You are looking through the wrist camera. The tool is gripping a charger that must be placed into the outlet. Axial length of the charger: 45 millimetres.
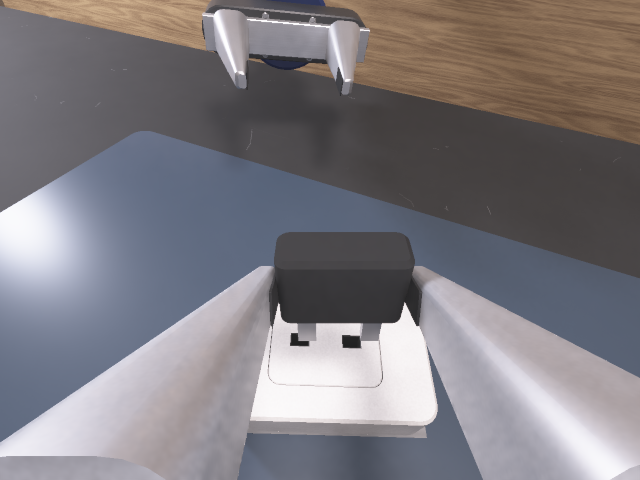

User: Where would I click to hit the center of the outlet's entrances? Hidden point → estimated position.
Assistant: [325, 340]

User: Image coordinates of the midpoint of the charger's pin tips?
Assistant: [338, 336]

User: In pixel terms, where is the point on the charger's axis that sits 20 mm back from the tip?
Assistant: [340, 302]

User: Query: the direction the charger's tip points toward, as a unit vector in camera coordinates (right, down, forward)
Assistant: [0.00, 0.74, 0.67]

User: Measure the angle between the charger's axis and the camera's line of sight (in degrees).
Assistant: 32

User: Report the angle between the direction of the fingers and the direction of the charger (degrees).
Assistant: 66

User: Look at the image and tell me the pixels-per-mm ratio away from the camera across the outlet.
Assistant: 2.3

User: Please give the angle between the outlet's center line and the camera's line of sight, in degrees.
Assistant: 23

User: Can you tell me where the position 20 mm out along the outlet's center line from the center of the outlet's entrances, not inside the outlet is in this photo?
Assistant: [330, 320]

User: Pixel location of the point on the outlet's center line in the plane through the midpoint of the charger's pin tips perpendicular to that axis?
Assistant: [331, 316]

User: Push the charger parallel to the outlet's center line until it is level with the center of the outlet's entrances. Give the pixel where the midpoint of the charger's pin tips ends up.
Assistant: [331, 359]

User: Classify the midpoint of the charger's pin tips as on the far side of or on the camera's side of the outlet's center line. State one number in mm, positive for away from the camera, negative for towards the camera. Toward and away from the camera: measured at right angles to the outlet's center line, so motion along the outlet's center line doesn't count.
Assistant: -6.9

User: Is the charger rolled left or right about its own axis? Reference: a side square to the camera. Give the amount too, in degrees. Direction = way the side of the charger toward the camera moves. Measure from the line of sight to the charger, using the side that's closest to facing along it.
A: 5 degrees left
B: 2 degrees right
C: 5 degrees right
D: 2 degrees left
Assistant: C

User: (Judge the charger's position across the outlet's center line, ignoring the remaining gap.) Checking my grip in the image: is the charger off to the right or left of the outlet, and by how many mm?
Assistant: Right, 4.3 mm

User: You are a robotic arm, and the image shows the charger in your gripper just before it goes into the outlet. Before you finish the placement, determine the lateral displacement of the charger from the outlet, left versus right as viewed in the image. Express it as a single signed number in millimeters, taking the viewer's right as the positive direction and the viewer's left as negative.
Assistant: +4.3 mm

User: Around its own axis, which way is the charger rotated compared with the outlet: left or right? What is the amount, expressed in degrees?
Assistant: 0 degrees

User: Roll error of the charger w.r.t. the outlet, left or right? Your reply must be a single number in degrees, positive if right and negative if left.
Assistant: 0

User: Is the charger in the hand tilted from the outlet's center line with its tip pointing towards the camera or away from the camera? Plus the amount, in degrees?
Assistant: 8 degrees towards

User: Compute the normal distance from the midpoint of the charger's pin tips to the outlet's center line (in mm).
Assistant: 8.1
